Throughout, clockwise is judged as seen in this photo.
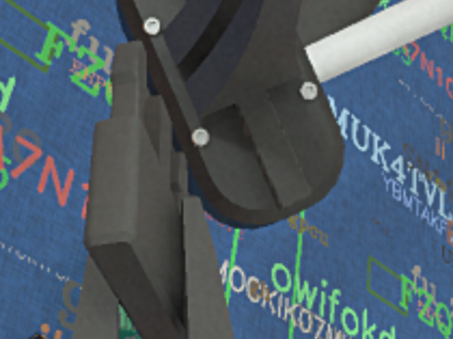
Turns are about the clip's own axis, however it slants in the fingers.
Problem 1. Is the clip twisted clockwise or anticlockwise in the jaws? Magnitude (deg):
17° anticlockwise

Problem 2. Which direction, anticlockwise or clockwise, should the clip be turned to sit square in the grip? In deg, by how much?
17° clockwise
